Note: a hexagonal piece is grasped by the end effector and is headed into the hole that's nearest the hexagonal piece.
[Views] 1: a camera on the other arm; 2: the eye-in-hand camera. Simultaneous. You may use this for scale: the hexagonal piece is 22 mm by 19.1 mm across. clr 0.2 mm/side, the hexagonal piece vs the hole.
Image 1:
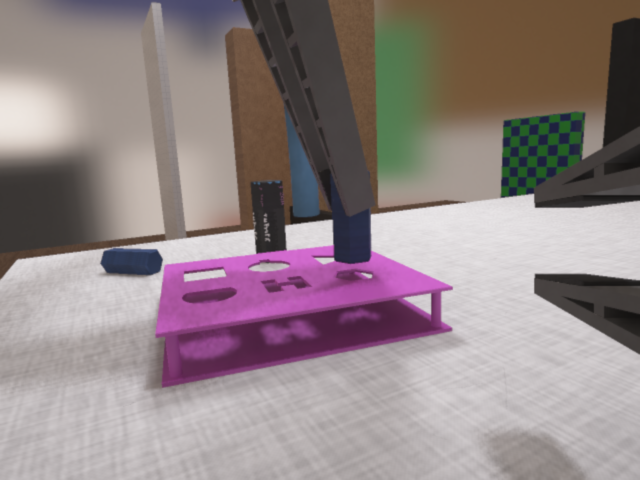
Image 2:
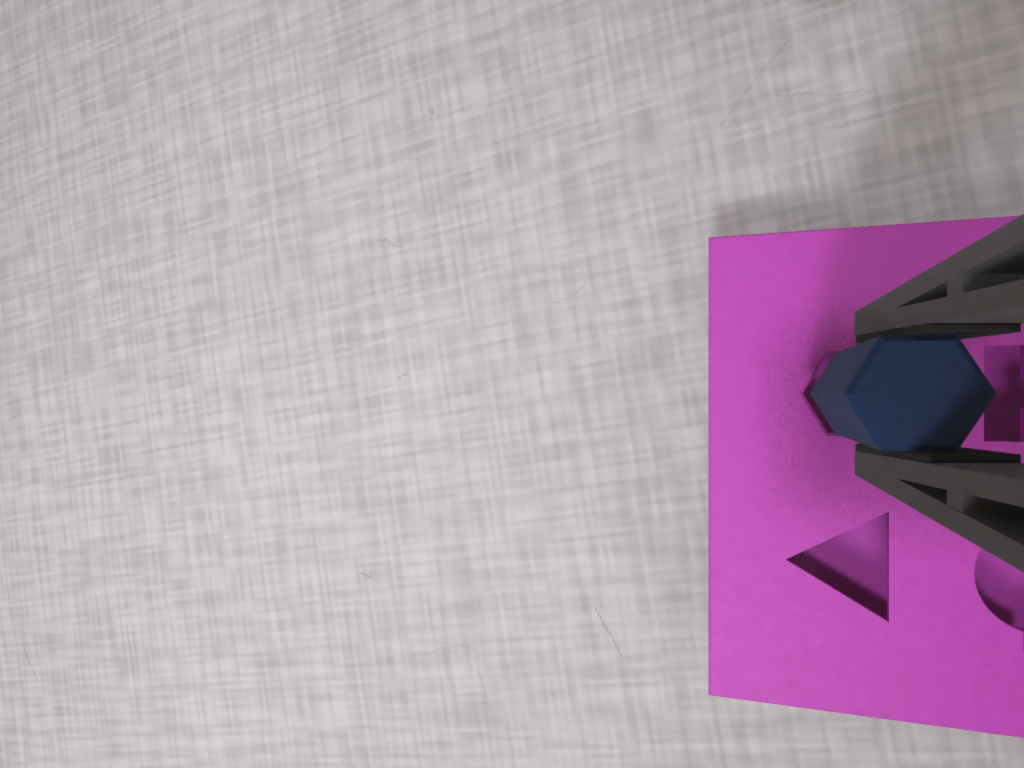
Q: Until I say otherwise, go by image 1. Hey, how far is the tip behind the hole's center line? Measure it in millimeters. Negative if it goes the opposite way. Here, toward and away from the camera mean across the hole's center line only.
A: -0.1
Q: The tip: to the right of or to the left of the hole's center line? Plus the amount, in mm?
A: 0.1 mm left
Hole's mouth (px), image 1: (353, 274)
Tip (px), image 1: (353, 259)
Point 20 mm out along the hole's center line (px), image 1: (352, 238)
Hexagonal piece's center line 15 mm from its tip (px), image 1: (352, 232)
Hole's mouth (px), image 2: (853, 393)
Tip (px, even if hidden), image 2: (861, 393)
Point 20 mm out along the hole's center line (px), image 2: (871, 393)
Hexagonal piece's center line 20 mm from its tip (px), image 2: (881, 393)
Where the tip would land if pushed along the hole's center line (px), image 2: (854, 393)
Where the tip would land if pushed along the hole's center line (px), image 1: (353, 274)
